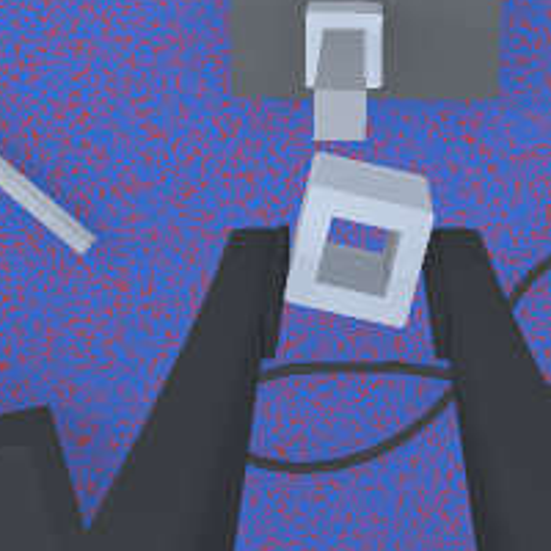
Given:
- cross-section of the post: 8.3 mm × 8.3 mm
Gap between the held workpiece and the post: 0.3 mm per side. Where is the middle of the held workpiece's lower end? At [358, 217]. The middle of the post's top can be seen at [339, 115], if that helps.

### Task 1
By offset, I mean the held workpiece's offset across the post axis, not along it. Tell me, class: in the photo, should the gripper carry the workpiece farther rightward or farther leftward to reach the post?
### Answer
It should carry it farther leftward.

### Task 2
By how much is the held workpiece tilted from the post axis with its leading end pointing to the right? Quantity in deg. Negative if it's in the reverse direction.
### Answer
0

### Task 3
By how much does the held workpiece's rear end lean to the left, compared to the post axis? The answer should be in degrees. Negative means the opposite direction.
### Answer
0

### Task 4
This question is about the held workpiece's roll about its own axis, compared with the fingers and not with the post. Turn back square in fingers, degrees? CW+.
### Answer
-14°

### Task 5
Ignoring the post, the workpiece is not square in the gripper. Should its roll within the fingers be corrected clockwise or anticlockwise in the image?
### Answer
Anticlockwise

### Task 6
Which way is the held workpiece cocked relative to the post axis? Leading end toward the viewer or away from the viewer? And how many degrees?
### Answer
0 degrees

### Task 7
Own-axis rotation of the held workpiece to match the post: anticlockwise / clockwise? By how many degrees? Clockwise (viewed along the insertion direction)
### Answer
13 degrees anticlockwise

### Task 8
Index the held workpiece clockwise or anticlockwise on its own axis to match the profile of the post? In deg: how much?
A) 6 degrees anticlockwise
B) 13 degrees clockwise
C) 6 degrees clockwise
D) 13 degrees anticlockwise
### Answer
D

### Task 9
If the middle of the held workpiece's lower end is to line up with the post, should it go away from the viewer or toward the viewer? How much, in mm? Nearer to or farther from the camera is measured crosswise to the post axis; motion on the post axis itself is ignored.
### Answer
6 mm toward

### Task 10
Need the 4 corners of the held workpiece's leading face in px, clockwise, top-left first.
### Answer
[315, 150], [428, 176], [399, 282], [289, 256]

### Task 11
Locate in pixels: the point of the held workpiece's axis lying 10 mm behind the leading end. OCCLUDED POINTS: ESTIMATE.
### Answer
[358, 248]

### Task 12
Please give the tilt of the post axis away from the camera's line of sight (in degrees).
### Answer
17

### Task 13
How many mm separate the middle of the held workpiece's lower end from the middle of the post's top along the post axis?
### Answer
25 mm

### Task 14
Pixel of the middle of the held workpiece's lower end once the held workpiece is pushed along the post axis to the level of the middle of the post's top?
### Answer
[358, 154]
